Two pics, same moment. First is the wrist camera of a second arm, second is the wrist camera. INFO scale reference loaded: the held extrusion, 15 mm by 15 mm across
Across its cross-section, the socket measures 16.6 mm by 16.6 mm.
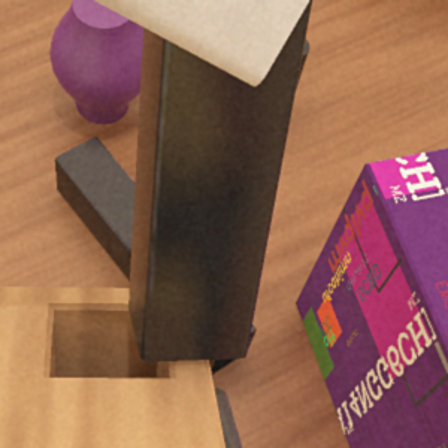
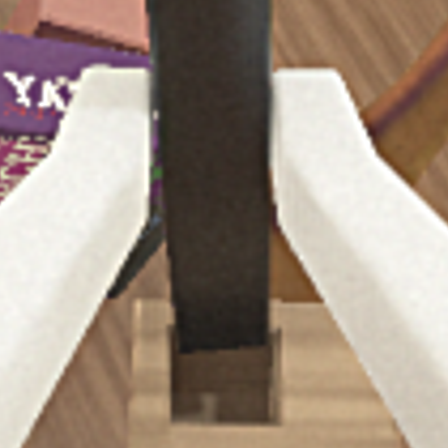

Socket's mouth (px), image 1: [108, 338]
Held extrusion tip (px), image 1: [185, 330]
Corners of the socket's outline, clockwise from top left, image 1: [53, 305], [161, 306], [170, 374], [48, 374]
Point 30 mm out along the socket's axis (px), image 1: [112, 125]
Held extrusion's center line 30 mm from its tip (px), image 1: [210, 112]
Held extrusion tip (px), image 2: [219, 310]
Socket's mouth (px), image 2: [224, 374]
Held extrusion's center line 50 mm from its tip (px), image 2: [209, 91]
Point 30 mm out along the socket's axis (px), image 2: [230, 258]
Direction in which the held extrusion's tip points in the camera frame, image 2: [0.04, 0.68, 0.73]
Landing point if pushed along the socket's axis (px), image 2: [219, 314]
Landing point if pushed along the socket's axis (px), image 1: [184, 335]

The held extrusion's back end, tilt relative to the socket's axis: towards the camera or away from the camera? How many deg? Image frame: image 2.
Away, 1 degree

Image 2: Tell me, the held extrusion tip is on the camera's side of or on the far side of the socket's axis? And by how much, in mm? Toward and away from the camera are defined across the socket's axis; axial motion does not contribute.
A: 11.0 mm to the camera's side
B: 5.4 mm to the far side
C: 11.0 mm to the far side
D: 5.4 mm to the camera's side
C

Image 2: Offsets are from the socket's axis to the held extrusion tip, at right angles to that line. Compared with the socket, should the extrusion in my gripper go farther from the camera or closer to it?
It should go closer to the camera.

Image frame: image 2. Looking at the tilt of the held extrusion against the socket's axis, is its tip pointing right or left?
Right

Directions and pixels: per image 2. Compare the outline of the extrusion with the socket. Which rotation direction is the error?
Counterclockwise

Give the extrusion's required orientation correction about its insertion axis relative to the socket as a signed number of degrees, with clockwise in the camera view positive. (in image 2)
5°

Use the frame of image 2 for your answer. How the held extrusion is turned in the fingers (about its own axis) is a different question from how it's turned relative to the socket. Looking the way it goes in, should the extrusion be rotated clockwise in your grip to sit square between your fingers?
Yes
